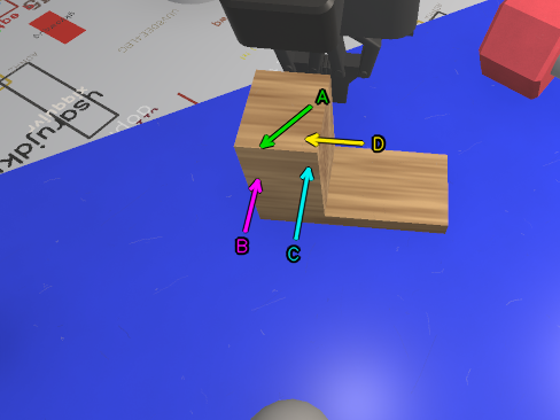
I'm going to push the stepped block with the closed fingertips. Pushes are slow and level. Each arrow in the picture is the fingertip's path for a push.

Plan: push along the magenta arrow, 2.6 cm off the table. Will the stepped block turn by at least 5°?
Yes
